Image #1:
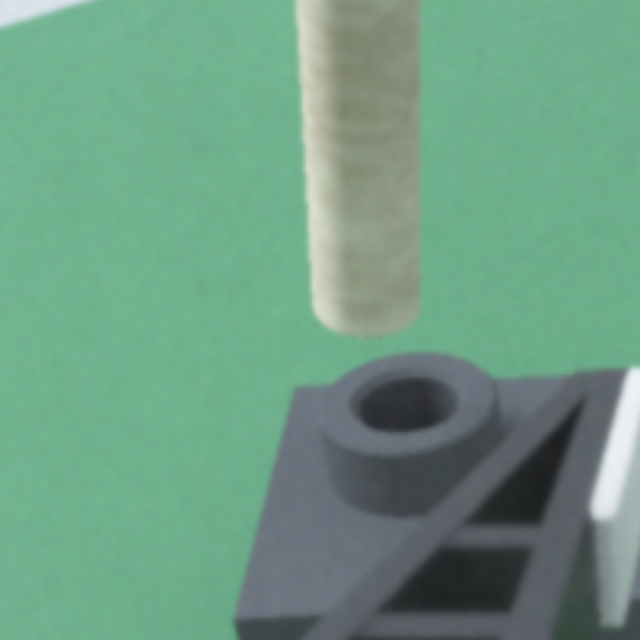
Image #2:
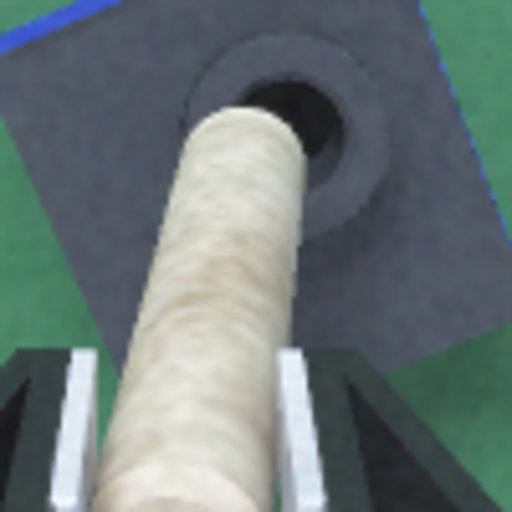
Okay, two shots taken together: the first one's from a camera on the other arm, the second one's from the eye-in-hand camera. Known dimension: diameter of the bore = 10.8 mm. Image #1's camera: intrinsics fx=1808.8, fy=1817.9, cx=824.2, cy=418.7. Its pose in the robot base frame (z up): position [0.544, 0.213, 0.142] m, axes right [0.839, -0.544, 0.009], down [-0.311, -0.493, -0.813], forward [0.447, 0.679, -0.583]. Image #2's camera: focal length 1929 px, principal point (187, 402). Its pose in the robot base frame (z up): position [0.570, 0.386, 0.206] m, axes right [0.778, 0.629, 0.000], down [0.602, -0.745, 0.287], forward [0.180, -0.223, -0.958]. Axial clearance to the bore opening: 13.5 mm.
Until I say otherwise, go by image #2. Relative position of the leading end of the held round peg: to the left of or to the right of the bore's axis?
left
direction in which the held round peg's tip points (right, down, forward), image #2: [0.09, -0.45, 0.89]
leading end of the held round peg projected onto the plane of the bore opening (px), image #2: (239, 137)
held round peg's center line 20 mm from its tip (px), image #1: (363, 151)
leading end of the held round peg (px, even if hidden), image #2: (244, 161)
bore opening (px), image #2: (287, 140)
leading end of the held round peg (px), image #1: (367, 312)
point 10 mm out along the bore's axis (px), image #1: (396, 320)
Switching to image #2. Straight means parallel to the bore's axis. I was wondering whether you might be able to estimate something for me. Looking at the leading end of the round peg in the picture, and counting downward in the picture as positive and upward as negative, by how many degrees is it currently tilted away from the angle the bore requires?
-10°
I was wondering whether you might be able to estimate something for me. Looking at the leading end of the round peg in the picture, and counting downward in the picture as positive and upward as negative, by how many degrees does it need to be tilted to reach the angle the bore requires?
+10°
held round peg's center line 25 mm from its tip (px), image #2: (222, 278)
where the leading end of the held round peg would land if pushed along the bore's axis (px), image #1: (385, 421)
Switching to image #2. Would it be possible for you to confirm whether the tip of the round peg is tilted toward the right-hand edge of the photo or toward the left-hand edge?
It is tilted toward the right-hand edge.
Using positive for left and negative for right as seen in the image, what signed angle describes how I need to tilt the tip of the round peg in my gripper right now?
5°
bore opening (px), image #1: (408, 399)
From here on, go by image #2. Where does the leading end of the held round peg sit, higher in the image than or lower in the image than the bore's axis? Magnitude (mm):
0 mm
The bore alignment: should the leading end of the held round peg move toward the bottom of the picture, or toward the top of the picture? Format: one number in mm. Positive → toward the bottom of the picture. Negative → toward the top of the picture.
0
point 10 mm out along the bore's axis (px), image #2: (293, 158)
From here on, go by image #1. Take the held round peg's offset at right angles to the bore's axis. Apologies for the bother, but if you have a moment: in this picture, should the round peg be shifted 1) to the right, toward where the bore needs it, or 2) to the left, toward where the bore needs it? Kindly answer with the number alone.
1
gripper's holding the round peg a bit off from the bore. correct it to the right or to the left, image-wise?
to the right
